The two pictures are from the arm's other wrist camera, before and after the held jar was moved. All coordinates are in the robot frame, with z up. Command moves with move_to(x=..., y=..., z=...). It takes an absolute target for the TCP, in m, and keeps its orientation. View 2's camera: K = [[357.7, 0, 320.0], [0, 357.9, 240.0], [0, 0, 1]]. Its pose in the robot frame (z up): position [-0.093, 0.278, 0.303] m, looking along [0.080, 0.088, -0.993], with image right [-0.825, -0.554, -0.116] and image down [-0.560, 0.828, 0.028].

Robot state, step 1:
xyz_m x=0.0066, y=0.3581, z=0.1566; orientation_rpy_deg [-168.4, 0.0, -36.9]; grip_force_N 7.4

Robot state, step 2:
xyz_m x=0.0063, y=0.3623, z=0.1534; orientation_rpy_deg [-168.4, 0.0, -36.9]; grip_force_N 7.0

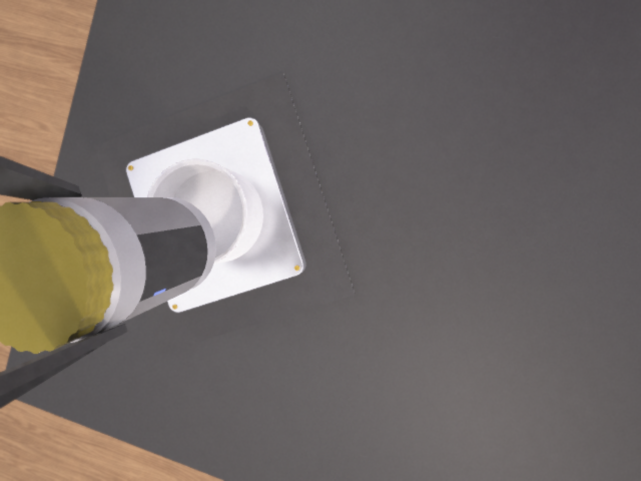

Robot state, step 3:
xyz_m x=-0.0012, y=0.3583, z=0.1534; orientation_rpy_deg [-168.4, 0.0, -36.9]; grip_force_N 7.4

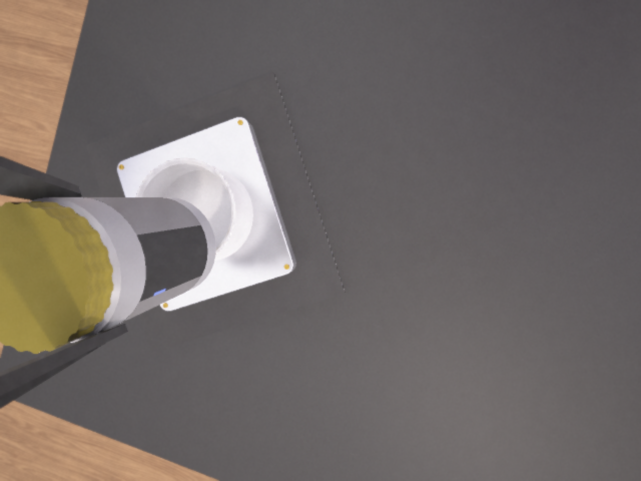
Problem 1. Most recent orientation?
[-168.4, 0.0, -36.9]
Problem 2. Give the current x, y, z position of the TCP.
x=-0.0012, y=0.3583, z=0.1534
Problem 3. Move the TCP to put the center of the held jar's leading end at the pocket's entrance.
move_to(x=0.0180, y=0.3440, z=0.1248)
